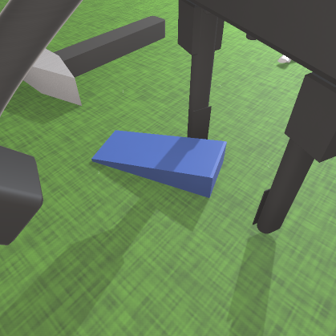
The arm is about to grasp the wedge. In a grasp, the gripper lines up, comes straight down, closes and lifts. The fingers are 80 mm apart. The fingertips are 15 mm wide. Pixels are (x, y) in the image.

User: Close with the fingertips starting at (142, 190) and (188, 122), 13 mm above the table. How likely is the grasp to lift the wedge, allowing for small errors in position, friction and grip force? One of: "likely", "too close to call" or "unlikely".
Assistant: too close to call
